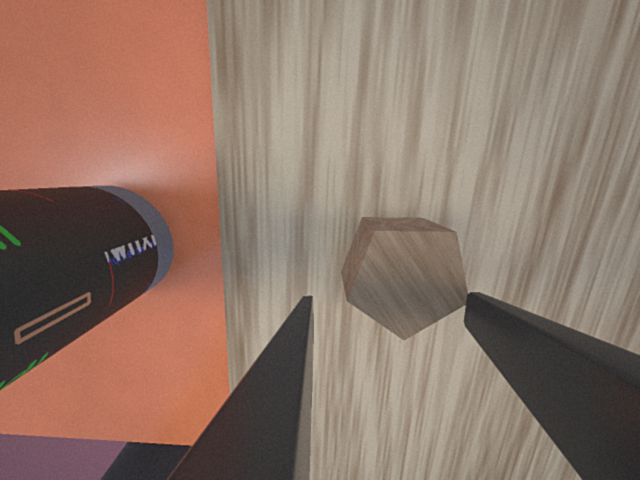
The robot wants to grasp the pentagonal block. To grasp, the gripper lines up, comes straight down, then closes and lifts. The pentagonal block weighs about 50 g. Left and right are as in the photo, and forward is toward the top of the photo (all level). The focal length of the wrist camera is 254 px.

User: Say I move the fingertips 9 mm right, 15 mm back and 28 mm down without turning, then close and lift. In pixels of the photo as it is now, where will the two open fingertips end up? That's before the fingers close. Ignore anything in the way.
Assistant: (329, 310) and (450, 307)

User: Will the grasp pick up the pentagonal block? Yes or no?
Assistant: No
